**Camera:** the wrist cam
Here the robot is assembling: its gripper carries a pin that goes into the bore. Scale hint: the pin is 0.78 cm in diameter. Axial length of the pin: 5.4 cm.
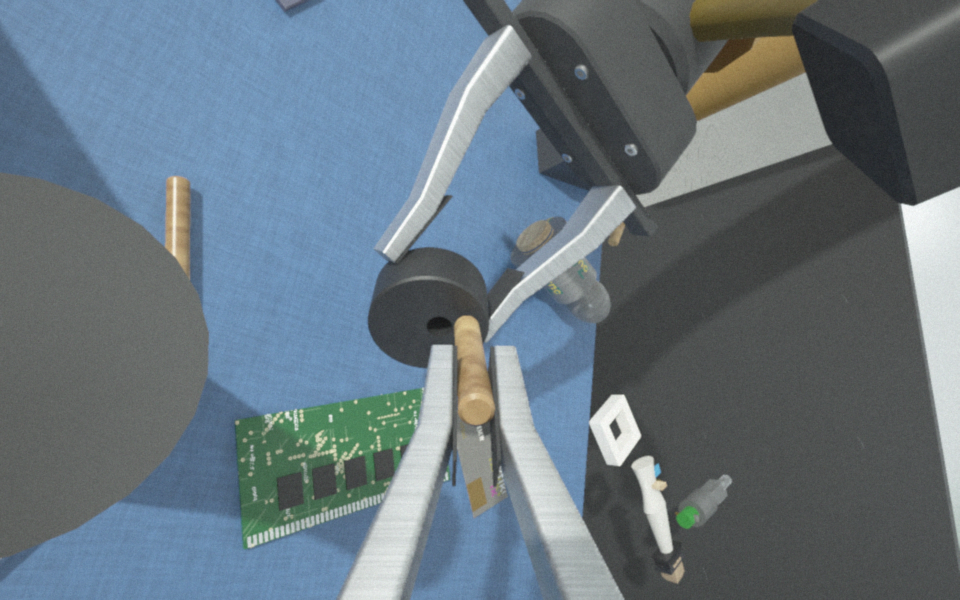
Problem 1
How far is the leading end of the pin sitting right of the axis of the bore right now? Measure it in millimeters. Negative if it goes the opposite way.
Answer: +8.7
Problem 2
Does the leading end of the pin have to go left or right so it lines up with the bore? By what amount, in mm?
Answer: 8.7 mm left
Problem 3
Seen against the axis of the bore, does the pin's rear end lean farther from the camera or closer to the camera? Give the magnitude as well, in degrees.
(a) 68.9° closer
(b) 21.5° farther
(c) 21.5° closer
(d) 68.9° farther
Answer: c
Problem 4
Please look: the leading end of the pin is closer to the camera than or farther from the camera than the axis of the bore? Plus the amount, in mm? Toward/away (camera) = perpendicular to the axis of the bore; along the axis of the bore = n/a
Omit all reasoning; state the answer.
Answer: 2.8 mm closer
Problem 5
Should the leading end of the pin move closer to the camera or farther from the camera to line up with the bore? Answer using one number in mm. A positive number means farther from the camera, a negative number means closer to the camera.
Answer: +2.8
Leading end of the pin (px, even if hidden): (466, 326)
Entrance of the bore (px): (439, 326)
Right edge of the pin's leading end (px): (476, 326)
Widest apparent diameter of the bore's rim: 26 px
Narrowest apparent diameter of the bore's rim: 20 px
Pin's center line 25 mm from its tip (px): (470, 357)
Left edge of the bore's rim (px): (426, 326)
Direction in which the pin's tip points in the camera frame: [-0.05, -0.28, 0.96]
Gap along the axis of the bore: 3.0 mm
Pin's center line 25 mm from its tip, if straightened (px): (467, 385)
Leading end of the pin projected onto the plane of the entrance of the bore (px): (466, 320)
